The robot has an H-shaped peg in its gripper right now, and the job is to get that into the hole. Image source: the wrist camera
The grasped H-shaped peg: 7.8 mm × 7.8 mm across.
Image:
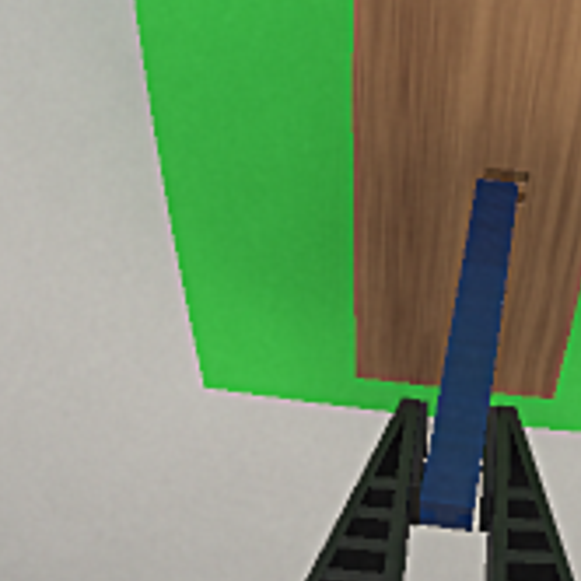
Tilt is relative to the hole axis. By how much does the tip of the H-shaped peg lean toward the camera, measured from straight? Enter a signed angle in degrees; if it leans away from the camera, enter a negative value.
2°
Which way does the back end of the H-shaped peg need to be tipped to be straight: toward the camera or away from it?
The back end needs to be tipped toward the camera.
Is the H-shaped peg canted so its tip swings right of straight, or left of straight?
Right
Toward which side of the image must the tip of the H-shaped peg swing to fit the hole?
Left
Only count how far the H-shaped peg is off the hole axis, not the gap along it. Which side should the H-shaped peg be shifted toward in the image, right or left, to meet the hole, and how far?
Right, 1.6 mm
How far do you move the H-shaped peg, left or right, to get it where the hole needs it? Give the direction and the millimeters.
1.6 mm right
